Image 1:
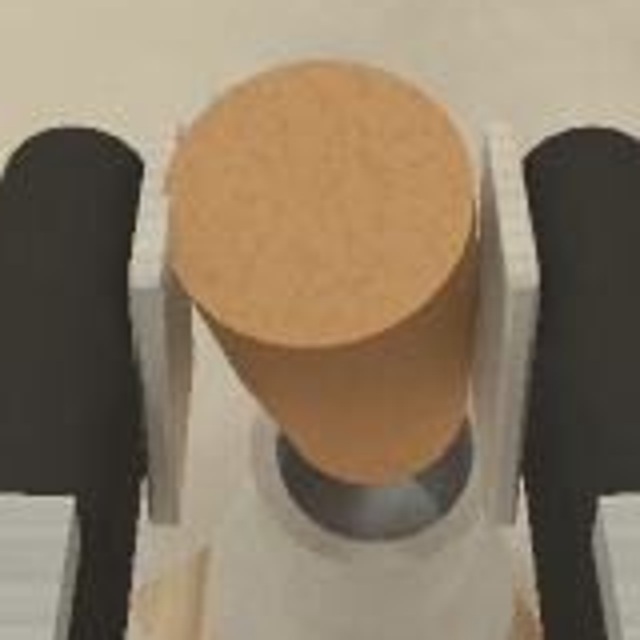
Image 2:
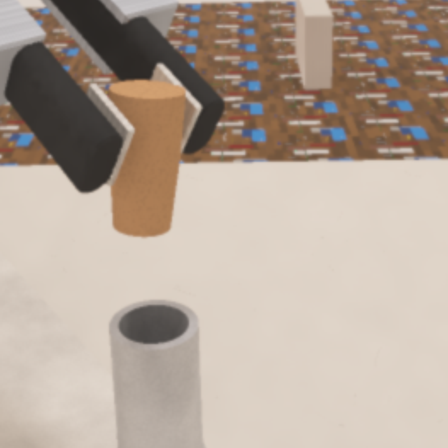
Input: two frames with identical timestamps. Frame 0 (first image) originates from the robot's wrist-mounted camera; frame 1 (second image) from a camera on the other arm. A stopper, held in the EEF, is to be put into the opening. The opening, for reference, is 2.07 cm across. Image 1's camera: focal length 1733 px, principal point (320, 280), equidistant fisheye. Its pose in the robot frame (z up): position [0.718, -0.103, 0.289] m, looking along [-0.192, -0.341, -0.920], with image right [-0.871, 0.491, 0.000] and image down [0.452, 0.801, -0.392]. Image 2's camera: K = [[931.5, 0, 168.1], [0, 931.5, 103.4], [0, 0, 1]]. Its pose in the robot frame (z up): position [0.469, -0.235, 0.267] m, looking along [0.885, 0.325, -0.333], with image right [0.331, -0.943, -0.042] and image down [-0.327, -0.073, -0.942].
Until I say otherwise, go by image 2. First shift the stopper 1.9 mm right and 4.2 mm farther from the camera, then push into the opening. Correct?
Not yet. That move goes the wrong way. Tilt the stopper's top 5° left and 5° closer to the camera, pivoting on its lower end. Move the stopper 1.9 mm right and 4.2 mm closer to the camera. Then slide it straight in.
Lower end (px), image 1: (373, 393)
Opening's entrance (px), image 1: (375, 446)
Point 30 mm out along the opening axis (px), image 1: (385, 344)
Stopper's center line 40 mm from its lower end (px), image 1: (315, 198)
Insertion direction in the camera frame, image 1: [0.00, 0.39, 0.92]
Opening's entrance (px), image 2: (153, 323)
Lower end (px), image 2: (141, 225)
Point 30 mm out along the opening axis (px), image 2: (148, 231)
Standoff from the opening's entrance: 29.7 mm
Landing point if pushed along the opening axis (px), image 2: (146, 316)
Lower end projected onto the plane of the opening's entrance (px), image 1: (364, 487)
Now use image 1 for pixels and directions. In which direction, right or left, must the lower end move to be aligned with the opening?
Right
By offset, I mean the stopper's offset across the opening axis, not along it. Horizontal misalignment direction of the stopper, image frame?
left
